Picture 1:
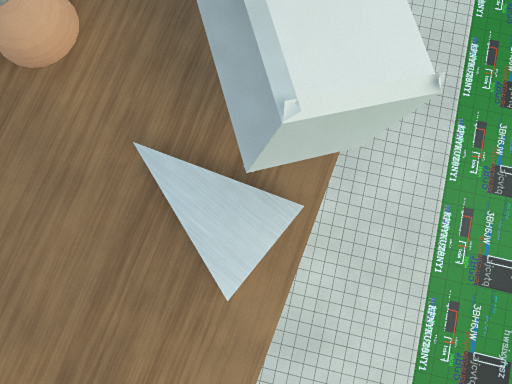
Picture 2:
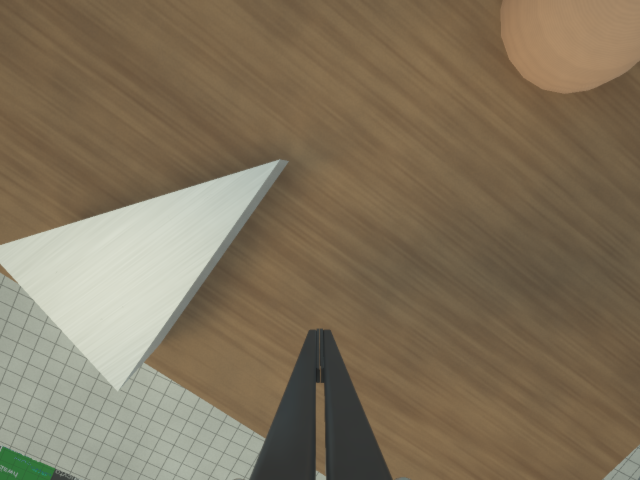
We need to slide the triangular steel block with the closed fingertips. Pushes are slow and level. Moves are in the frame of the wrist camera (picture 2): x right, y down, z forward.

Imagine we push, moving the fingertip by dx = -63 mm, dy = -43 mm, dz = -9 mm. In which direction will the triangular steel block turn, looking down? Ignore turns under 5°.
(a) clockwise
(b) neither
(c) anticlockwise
c

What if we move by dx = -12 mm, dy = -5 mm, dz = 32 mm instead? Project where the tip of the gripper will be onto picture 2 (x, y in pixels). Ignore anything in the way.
(296, 308)

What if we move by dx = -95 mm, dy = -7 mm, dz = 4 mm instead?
(97, 316)

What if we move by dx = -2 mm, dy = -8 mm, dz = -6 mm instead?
(313, 319)
